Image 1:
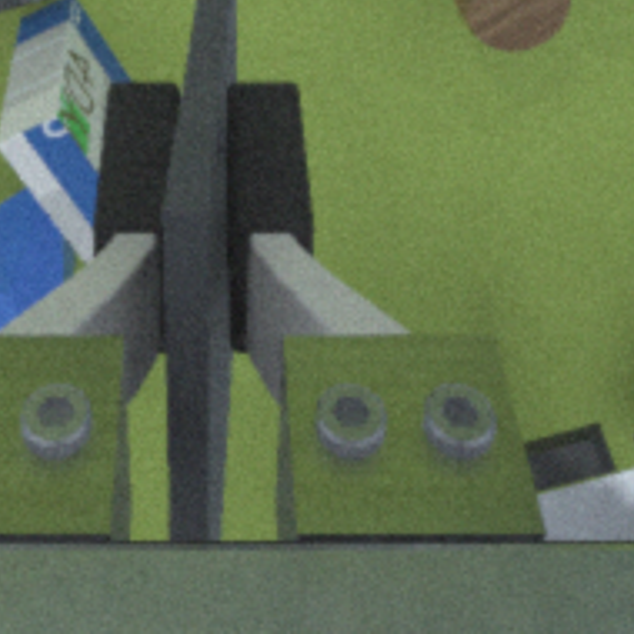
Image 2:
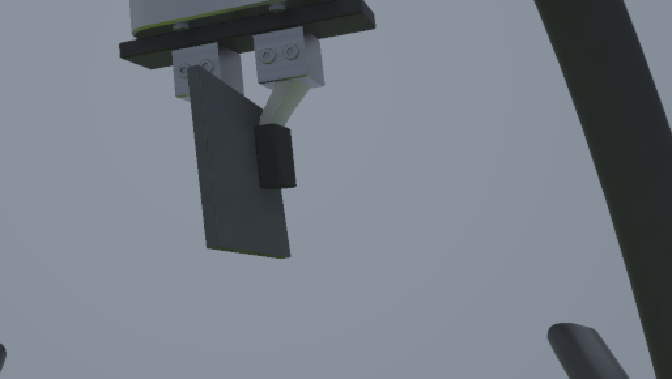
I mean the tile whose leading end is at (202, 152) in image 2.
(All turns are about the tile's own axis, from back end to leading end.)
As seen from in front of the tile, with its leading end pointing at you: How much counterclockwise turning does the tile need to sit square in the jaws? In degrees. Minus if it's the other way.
-4.3

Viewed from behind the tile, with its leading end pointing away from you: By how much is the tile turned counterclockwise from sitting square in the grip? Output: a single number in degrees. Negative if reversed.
-4.3
